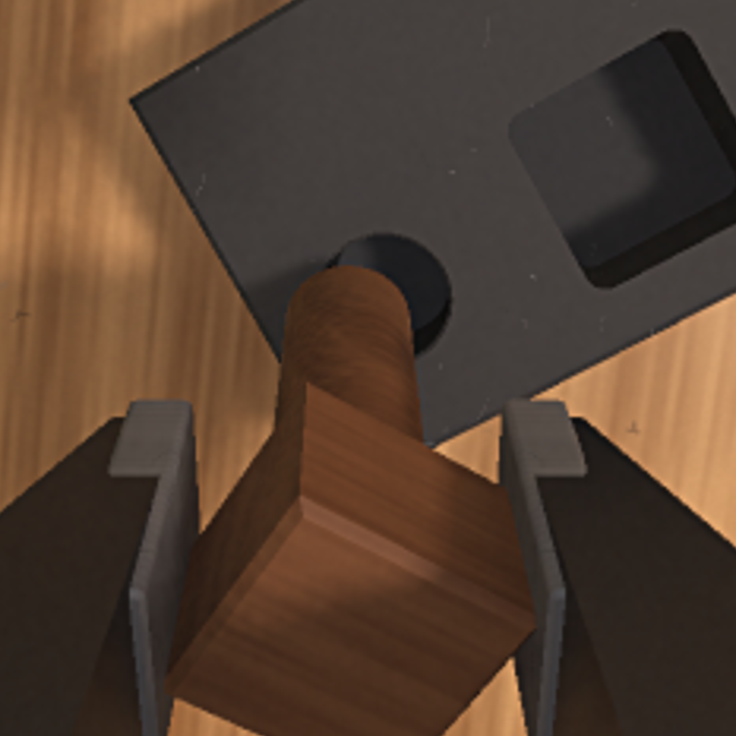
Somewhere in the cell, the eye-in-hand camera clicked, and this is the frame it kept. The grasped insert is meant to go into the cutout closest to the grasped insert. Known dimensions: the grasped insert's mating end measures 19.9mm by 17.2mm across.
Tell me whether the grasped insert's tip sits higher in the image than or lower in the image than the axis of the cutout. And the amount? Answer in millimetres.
2.7 mm lower
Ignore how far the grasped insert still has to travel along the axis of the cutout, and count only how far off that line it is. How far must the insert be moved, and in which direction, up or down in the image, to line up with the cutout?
2.7 mm up
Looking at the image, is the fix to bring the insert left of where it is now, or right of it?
The fix is to bring it right.
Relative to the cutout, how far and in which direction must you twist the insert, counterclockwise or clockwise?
Twist it 27° clockwise.
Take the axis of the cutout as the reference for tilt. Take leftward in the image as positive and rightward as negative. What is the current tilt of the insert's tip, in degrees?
6°
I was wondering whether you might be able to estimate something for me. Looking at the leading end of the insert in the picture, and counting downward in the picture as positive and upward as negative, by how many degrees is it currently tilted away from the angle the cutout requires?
-16°
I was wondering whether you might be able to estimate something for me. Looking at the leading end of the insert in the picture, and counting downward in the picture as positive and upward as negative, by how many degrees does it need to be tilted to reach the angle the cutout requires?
+16°
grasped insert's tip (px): [347, 322]
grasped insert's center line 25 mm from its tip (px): [347, 421]
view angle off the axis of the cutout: 12°
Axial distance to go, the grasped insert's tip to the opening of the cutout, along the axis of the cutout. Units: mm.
Can't tell exactly when looking along the axis: roughly 0 to 14 mm. A look from the side would settle it.
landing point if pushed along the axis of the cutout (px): [350, 318]
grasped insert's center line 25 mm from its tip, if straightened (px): [322, 366]
